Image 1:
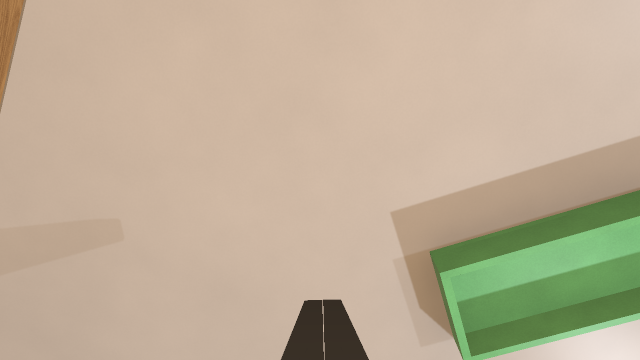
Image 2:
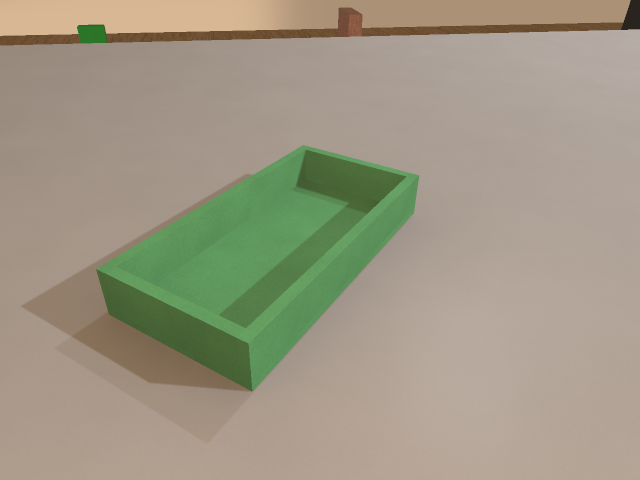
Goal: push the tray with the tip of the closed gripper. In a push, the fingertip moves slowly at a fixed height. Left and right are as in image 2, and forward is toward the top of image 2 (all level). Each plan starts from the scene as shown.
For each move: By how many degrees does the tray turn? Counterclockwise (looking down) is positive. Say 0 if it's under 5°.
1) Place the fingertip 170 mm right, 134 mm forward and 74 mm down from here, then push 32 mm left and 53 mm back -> 0
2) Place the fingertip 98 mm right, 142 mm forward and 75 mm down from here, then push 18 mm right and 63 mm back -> -13
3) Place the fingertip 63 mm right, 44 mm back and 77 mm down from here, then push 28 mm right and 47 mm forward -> 0
